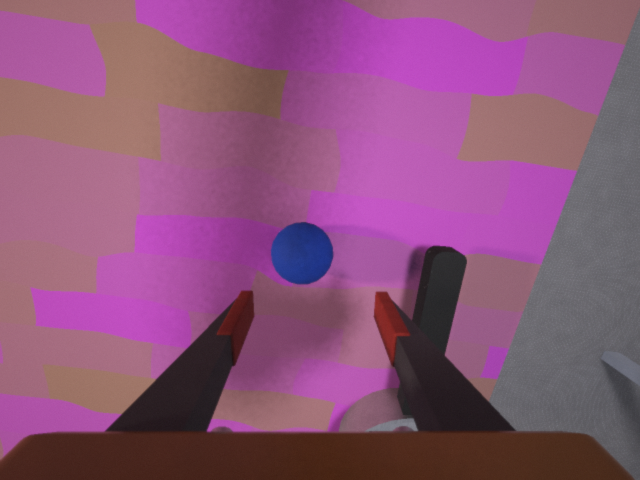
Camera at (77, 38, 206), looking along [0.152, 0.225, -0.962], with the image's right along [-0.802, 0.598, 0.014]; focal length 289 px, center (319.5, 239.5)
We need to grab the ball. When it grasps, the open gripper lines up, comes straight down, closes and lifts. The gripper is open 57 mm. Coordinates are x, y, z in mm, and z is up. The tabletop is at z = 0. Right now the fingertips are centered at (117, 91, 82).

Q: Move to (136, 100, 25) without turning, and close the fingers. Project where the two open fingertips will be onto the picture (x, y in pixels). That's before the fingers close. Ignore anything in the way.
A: (258, 288) and (342, 289)

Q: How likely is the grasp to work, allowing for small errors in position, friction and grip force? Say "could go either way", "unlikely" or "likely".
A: unlikely

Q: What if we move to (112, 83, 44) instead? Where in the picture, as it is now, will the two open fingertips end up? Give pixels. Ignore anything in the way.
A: (265, 258) and (361, 259)

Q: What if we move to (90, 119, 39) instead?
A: (331, 279) and (421, 280)

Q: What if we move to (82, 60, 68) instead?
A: (274, 203) and (393, 205)

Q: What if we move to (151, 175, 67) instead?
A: (306, 421) and (400, 421)

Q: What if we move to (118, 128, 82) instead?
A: (300, 358) and (413, 358)

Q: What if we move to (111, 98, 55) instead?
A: (279, 284) and (380, 284)

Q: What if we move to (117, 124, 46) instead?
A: (300, 314) and (392, 314)

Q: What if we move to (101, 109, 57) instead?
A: (306, 288) and (406, 289)
